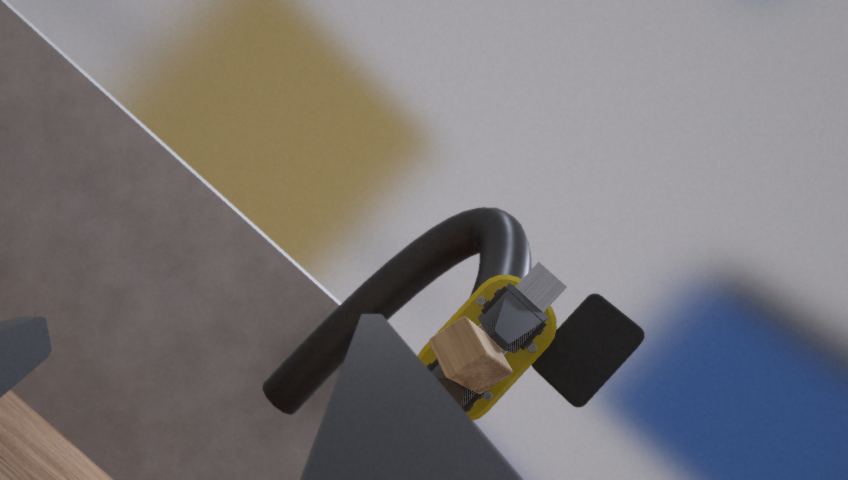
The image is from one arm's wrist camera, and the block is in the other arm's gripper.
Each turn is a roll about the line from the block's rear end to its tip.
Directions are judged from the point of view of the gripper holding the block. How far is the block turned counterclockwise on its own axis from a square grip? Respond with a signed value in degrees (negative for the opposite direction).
15
